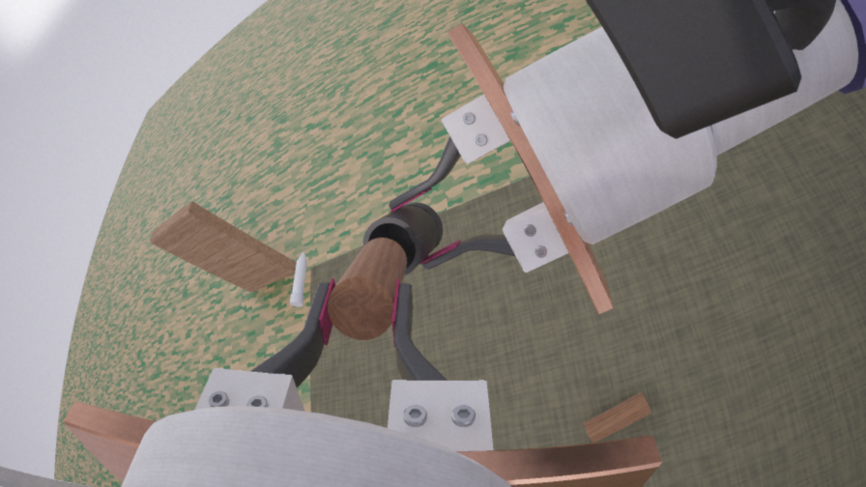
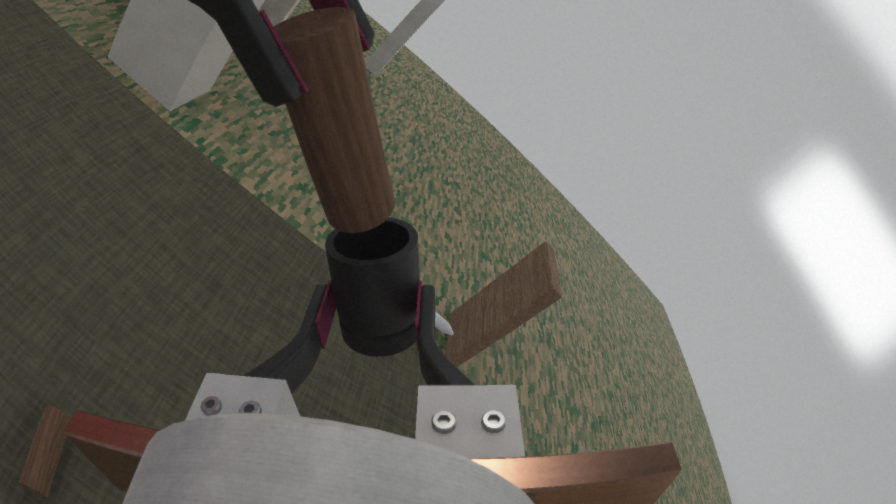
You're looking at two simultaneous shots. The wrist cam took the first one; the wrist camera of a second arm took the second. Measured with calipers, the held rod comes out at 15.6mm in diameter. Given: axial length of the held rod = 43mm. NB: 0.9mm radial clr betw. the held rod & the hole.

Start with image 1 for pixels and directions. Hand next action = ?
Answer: Tilt the held rod's back end 16° to the left and 4° toward the bottom of the picture, pivoting on its leading end. Move the held rod 2 mm toward the top of the picture. Then push it straight in.
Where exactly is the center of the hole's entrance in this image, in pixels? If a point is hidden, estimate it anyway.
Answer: (391, 248)
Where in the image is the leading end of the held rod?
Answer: (382, 261)
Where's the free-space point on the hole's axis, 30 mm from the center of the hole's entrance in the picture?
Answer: (350, 278)
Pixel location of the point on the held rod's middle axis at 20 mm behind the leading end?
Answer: (374, 280)
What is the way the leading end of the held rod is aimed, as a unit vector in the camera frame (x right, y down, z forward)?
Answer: [0.01, -0.22, 0.98]
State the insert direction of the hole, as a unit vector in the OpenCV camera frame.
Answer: [0.29, -0.27, 0.92]
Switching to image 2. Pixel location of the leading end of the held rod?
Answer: (360, 207)
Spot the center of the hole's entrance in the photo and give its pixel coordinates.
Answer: (371, 238)
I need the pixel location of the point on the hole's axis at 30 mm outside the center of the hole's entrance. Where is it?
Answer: (359, 108)
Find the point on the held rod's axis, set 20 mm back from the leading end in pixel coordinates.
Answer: (338, 132)
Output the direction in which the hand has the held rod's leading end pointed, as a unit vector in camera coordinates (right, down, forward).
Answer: [0.08, 0.65, 0.75]
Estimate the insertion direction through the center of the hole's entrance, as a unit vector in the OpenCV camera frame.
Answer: [0.00, 0.84, 0.54]
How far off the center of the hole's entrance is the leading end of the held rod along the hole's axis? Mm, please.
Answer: 7 mm
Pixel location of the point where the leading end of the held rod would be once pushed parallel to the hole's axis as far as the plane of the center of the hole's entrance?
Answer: (363, 235)
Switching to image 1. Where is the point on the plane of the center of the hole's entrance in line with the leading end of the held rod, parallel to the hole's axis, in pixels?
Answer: (391, 254)
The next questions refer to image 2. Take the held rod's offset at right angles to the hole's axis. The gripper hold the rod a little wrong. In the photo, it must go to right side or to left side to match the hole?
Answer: Right side
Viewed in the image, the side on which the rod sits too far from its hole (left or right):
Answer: Left
